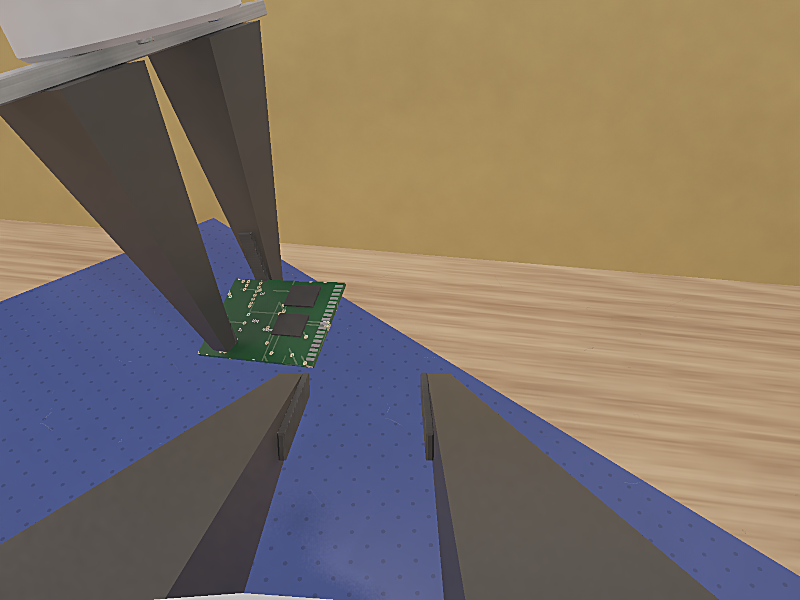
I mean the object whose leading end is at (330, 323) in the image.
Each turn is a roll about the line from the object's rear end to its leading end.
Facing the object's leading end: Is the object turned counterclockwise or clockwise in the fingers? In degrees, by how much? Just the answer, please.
22.1 degrees counterclockwise

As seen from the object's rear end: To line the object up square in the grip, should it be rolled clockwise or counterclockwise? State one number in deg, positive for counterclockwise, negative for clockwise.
22.1
